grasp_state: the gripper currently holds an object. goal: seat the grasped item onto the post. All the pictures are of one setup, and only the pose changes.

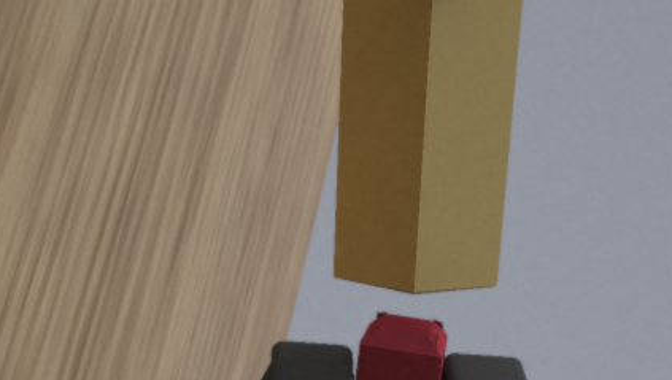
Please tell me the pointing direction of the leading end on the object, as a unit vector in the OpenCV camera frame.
[-0.04, 0.93, 0.35]

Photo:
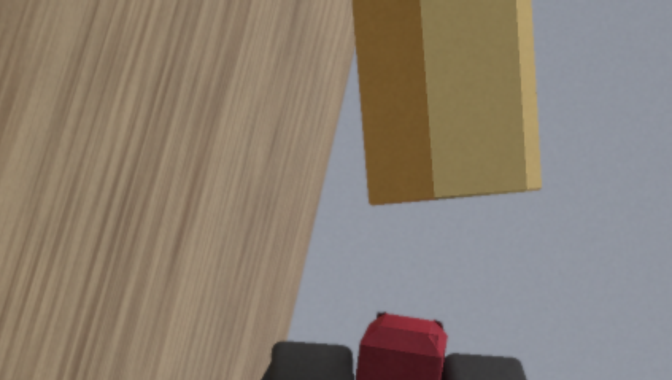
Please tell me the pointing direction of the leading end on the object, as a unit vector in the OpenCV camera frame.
[0.09, 0.98, 0.18]

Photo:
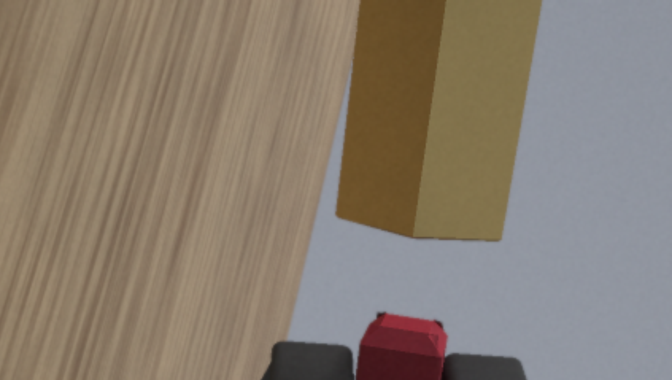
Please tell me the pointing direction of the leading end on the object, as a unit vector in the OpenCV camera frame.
[-0.11, 0.93, 0.35]

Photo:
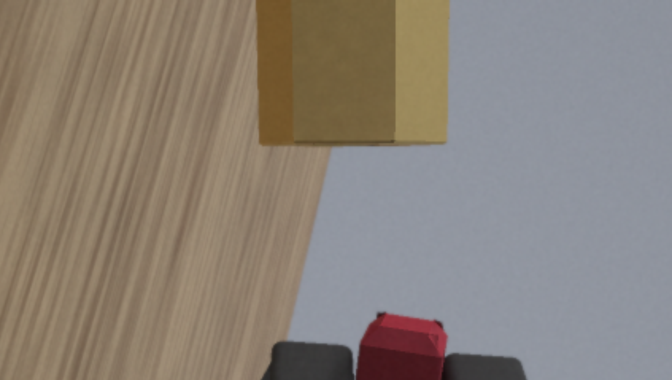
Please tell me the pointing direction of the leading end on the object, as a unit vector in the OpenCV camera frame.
[0.01, 0.98, 0.21]

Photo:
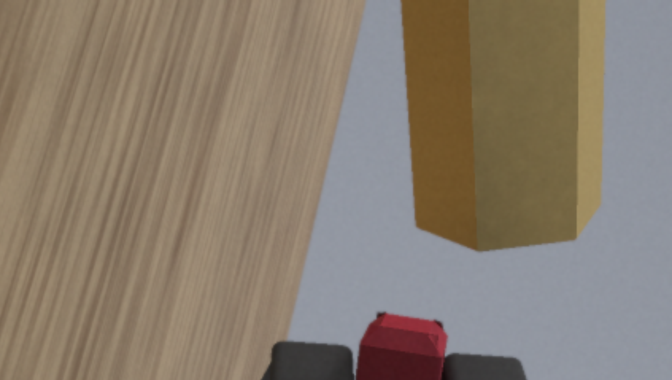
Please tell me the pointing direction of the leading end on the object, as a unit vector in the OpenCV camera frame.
[0.10, 0.87, 0.49]

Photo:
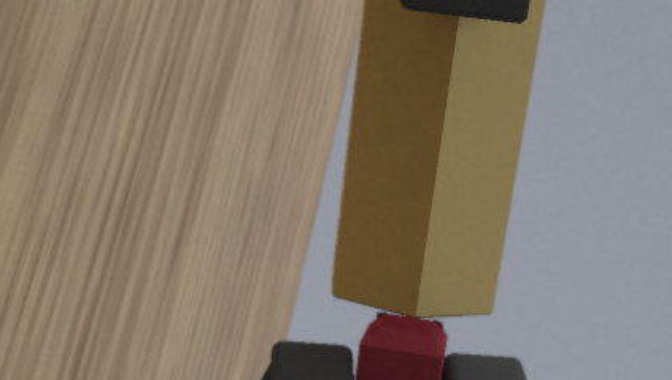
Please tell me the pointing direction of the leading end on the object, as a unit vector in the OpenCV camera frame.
[-0.11, 0.93, 0.35]

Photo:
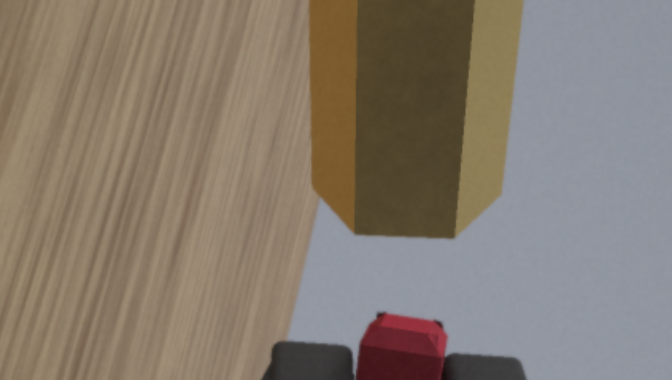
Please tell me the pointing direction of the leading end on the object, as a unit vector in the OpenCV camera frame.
[0.00, 0.75, 0.67]

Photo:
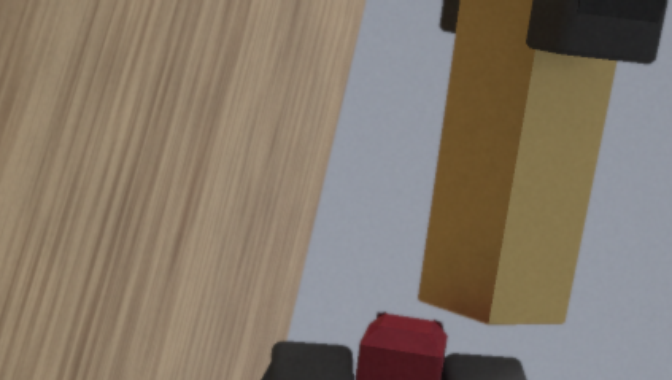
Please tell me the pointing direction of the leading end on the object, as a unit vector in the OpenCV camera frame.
[-0.11, 0.91, 0.39]
